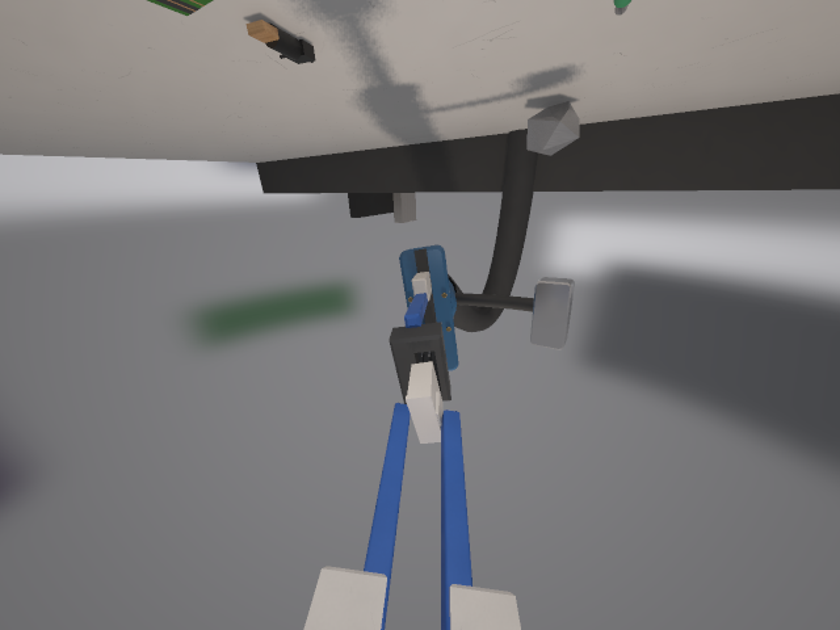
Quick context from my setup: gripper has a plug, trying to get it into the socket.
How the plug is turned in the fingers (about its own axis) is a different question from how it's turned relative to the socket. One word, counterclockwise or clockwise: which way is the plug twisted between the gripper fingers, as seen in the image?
counterclockwise
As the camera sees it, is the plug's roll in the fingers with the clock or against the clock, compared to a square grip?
against the clock
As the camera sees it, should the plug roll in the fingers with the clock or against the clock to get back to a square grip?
with the clock
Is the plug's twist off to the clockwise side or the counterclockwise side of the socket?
counterclockwise
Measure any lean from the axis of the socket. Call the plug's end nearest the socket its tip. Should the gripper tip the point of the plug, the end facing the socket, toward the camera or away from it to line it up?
Away from it
